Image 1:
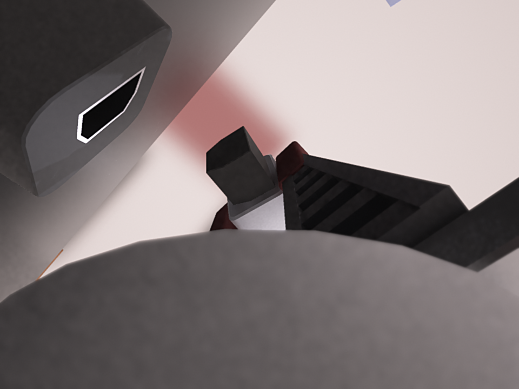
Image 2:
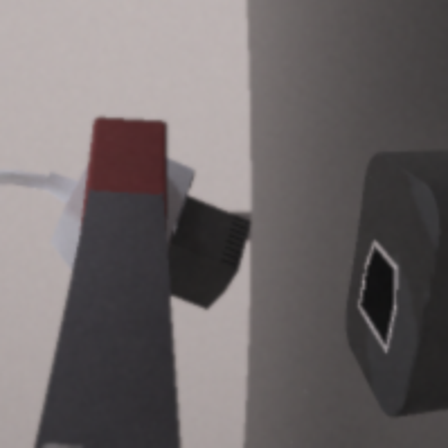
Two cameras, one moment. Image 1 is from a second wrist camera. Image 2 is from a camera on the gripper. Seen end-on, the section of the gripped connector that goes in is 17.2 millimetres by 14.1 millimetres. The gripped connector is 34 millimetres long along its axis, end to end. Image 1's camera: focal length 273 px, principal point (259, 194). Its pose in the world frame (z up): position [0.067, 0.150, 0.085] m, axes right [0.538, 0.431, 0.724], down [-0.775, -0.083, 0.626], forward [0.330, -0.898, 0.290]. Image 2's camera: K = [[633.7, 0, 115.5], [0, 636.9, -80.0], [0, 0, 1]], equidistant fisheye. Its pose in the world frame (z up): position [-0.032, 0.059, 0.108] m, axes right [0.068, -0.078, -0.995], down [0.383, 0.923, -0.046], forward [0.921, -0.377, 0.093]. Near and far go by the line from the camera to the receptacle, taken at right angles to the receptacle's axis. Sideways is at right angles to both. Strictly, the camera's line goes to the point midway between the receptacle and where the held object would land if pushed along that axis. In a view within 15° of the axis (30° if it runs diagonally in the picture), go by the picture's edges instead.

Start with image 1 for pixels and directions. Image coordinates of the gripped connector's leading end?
(225, 149)
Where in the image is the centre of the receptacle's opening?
(110, 109)
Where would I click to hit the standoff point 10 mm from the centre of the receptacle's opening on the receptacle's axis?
(147, 139)
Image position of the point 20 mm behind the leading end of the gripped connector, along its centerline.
(260, 195)
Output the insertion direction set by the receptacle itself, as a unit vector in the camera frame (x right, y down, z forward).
[-0.72, -0.63, -0.29]
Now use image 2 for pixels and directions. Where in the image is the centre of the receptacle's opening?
(378, 291)
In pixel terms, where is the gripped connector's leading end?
(231, 261)
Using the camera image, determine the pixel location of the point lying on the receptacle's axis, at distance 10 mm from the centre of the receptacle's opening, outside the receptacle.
(327, 294)
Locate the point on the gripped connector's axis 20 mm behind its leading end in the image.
(139, 223)
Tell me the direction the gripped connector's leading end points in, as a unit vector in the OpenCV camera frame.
[0.91, 0.39, -0.16]
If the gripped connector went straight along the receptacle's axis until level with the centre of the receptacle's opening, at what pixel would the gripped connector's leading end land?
(359, 259)
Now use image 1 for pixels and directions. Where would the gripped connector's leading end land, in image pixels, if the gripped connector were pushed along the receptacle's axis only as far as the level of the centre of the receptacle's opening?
(148, 80)
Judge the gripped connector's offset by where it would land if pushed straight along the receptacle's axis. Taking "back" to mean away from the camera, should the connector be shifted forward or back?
forward
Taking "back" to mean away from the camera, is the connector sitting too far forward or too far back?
too far back
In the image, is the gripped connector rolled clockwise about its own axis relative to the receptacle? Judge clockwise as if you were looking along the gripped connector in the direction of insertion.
Yes
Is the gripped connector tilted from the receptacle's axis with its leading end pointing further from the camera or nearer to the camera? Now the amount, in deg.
Nearer, 19 deg
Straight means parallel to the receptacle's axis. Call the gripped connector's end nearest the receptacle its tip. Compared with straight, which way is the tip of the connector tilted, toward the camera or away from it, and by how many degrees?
Toward the camera, 19°
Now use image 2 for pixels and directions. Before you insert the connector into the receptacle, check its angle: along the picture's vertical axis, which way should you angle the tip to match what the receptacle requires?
Up
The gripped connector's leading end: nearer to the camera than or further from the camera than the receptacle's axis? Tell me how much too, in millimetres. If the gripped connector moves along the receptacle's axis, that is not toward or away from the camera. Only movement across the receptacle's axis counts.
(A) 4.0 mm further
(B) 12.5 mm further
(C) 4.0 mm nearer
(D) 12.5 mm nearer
B
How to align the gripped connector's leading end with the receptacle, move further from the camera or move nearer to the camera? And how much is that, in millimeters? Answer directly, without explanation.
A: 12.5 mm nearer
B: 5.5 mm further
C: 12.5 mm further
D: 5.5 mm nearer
A
